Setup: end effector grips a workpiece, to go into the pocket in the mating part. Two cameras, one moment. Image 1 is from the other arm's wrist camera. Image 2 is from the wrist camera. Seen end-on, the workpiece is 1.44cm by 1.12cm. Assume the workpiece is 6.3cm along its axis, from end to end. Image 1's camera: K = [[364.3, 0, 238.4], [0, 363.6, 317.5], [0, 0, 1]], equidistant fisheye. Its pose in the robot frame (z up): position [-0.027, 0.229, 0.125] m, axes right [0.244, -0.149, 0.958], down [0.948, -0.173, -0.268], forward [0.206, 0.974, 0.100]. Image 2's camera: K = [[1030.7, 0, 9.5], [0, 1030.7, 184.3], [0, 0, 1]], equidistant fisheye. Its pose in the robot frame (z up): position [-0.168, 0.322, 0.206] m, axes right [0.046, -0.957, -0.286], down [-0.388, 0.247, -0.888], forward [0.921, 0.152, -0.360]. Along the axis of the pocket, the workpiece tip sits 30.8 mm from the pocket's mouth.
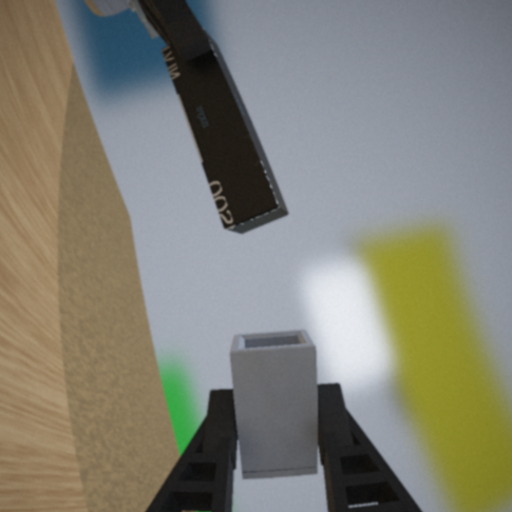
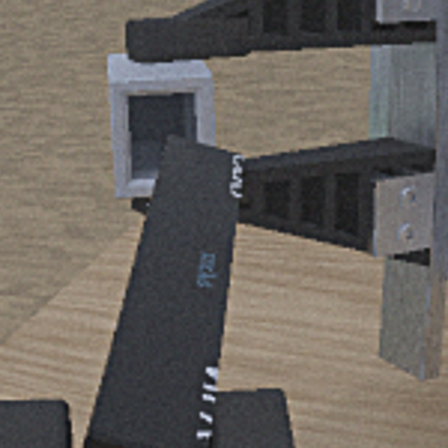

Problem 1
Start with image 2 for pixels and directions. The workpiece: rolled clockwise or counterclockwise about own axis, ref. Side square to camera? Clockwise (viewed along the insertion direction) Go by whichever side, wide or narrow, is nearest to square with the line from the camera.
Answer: clockwise
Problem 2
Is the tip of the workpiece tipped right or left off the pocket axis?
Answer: right
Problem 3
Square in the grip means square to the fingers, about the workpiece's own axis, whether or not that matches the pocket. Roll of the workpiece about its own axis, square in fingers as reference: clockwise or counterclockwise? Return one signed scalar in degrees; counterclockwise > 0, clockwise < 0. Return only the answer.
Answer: -15.8
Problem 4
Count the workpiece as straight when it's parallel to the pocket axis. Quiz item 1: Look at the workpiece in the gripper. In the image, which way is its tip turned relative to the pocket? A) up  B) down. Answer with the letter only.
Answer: A
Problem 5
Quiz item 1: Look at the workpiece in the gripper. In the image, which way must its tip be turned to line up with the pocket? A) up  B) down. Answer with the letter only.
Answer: B
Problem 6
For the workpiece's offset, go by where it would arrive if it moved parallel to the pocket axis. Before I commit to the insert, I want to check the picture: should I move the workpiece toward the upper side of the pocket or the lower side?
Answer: Move it toward the upper side in the picture.
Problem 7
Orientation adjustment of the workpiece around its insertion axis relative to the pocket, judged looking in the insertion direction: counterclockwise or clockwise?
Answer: counterclockwise
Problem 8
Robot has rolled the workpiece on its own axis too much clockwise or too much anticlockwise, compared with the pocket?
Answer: clockwise
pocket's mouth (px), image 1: (271, 339)
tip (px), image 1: (258, 222)
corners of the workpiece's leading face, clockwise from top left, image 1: (226, 229), (277, 208), (287, 215), (241, 234)
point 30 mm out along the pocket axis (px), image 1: (262, 225)
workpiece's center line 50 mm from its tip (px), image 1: (200, 73)
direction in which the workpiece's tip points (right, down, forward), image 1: [0.32, 0.95, -0.01]
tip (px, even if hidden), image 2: (193, 185)
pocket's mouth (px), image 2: (163, 137)
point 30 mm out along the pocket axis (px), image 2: (174, 177)
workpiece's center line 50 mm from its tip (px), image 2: (147, 411)
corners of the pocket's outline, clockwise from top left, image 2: (127, 96), (195, 92), (199, 177), (132, 181)
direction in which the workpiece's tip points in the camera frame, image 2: [0.24, -0.48, 0.84]
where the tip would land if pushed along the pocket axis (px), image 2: (179, 142)
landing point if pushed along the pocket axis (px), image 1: (267, 342)
